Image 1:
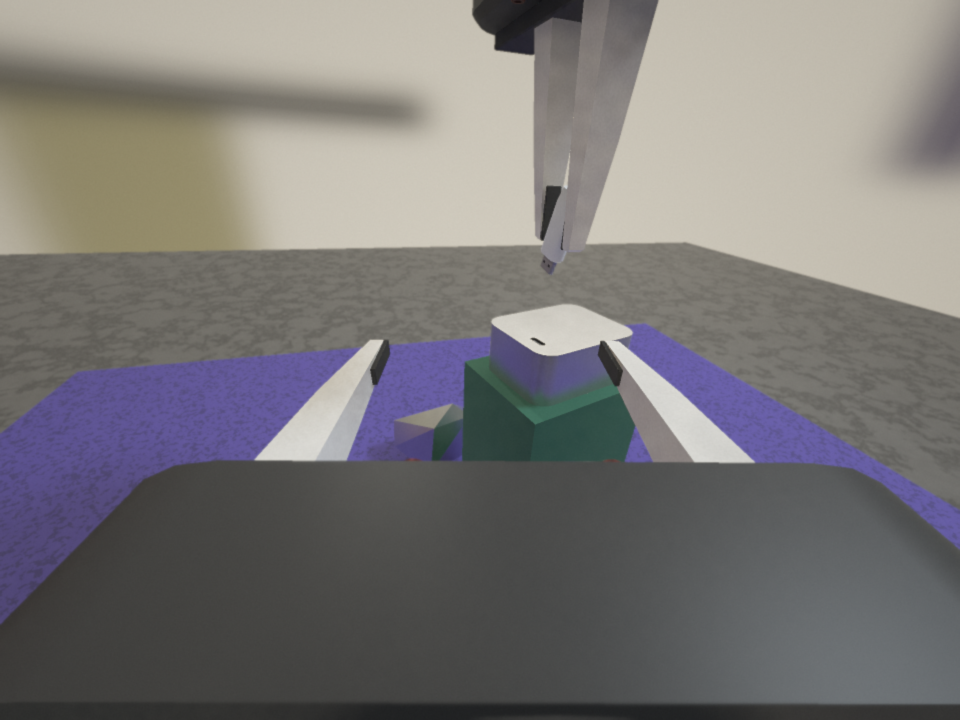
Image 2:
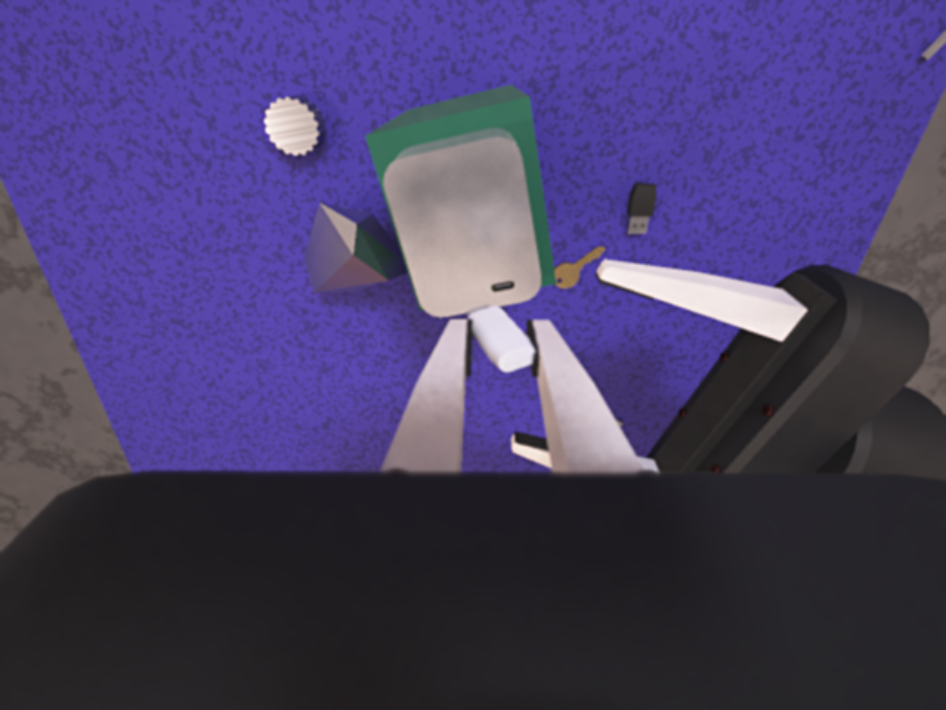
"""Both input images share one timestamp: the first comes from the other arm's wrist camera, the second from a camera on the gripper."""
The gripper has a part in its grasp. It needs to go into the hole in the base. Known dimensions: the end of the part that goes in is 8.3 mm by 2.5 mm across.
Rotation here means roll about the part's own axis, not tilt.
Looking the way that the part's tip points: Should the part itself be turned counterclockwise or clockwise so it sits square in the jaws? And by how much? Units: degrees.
clockwise, 11.8 deg
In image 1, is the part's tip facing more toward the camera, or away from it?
away
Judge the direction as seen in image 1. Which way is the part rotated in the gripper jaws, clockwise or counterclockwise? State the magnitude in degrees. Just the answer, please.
counterclockwise, 11.8 deg
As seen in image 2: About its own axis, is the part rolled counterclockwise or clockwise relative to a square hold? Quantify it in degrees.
counterclockwise, 11.8 deg
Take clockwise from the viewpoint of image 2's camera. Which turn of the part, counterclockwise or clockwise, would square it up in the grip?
clockwise
